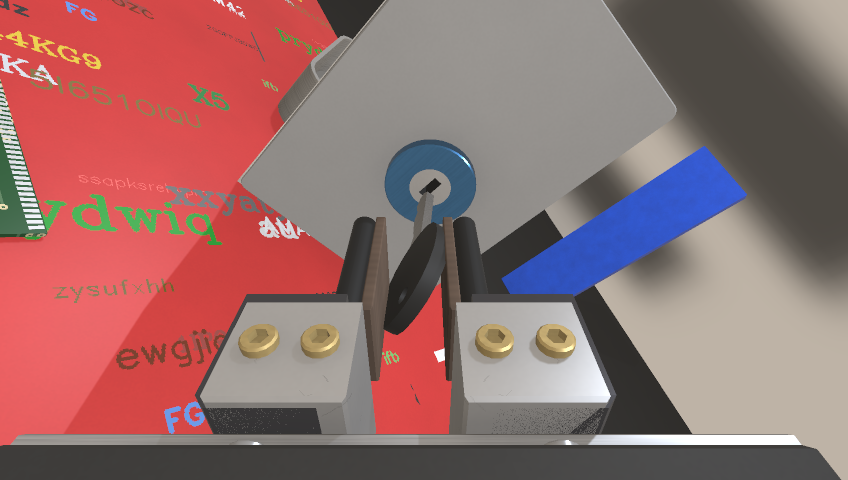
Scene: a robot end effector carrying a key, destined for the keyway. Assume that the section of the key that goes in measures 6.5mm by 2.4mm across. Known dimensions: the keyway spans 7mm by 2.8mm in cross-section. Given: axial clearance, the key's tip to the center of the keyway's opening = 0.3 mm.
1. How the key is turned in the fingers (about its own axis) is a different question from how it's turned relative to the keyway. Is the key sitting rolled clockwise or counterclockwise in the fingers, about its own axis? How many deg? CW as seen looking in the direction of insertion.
clockwise, 31 degrees

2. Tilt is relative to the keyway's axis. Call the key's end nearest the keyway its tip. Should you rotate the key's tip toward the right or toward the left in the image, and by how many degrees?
Toward the left, 2°

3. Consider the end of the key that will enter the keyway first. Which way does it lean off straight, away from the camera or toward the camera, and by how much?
Away from the camera, 6°

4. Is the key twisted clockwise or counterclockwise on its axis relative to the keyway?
counterclockwise

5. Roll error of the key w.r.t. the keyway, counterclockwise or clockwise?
counterclockwise

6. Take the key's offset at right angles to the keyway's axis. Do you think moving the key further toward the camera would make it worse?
No

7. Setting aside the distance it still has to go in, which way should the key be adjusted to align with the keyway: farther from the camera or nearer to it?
Nearer
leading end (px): [425, 197]
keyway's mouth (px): [430, 188]
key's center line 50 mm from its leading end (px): [409, 301]
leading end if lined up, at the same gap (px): [430, 188]
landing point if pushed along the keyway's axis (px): [425, 197]
